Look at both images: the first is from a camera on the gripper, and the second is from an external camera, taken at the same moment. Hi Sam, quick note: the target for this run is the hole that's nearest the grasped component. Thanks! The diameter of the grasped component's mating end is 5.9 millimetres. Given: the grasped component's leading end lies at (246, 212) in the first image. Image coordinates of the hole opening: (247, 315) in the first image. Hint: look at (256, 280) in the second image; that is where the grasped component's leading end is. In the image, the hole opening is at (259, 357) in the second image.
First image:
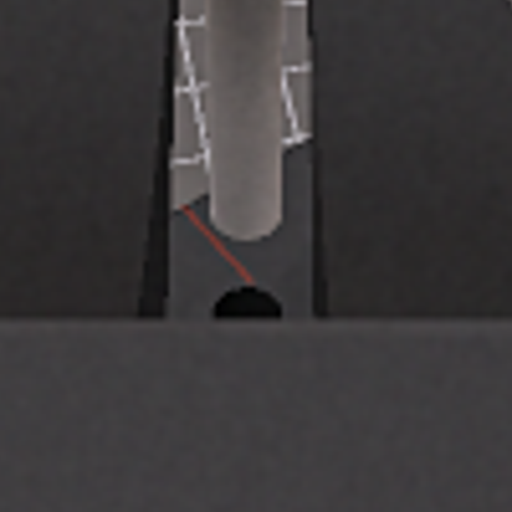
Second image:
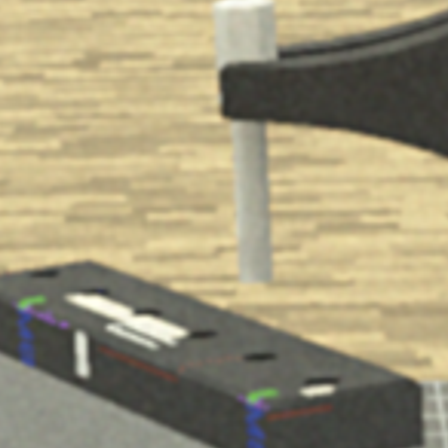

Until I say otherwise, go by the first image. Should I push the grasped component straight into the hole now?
Yes. It's lined up and straight, so slide it straight in.
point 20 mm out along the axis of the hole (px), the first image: (245, 158)
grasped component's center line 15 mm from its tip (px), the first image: (245, 84)
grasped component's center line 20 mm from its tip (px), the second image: (251, 165)
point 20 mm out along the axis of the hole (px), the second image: (254, 243)
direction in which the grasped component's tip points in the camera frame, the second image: [0.08, 0.96, 0.28]
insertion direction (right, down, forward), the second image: [0.08, 0.96, 0.28]
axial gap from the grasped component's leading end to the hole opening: 13.5 mm
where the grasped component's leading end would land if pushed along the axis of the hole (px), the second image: (260, 357)
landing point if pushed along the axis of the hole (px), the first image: (247, 316)
